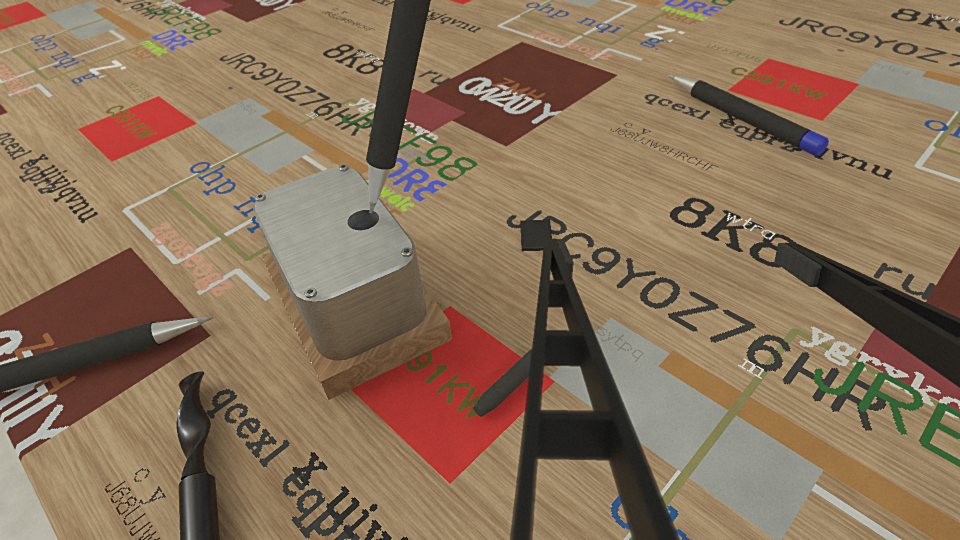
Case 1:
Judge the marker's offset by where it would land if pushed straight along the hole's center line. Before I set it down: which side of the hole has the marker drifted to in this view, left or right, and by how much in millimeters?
Right, 4 millimeters

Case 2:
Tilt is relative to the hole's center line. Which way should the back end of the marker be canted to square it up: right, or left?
It should be canted left.

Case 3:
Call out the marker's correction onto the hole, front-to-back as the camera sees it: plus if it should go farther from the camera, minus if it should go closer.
-2 mm

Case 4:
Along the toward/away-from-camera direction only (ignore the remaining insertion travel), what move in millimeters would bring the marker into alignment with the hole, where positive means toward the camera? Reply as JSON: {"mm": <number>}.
{"mm": 2}

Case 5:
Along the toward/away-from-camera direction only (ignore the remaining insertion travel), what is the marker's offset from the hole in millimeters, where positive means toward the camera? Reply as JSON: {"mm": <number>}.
{"mm": -2}
